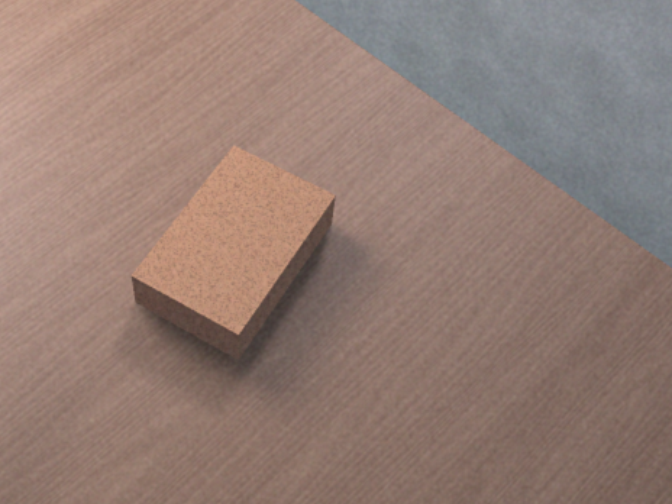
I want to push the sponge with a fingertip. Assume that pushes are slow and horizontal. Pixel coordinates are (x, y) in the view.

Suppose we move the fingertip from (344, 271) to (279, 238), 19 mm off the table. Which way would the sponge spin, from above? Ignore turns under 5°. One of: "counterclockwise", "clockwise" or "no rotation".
counterclockwise
